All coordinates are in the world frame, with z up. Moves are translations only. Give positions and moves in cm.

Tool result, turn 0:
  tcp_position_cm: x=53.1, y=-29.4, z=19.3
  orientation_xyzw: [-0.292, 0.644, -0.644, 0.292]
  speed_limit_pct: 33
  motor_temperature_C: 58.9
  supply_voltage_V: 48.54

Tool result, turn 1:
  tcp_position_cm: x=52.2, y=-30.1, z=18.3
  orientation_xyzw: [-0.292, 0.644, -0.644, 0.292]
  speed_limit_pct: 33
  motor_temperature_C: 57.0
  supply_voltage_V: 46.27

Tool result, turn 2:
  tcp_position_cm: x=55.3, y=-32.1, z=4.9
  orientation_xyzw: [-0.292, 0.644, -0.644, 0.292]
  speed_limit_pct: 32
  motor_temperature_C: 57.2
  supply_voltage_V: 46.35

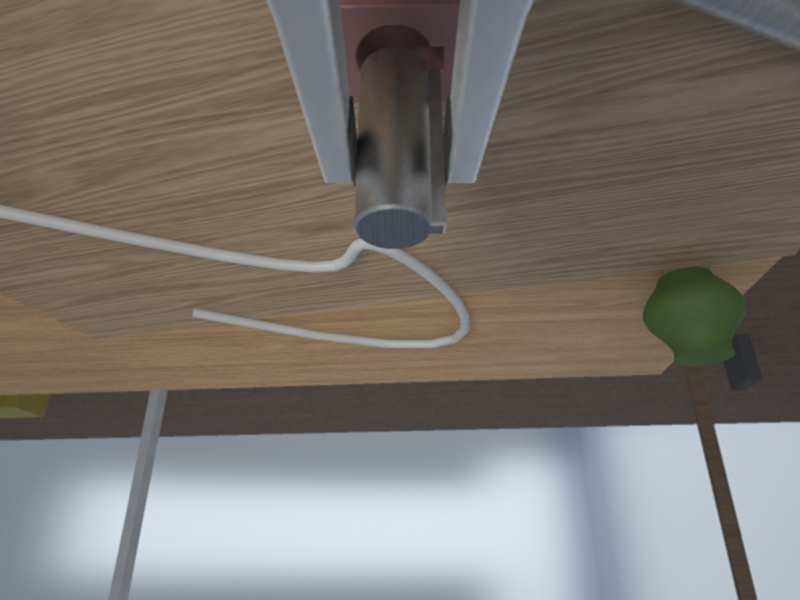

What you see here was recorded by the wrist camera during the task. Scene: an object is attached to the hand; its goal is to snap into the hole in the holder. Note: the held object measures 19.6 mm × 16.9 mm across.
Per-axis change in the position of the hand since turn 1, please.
x=3.1, y=-2.0, z=-13.4
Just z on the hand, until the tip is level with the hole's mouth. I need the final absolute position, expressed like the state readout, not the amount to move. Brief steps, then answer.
Now at x=55.3, y=-32.1, z=4.9
Move by x=0.0, y=0.0, z=-0.5
x: 55.3 + 0.0 = 55.3
y: -32.1 + 0.0 = -32.1
z: 4.9 - 0.5 = 4.4
Answer: x=55.3, y=-32.1, z=4.4
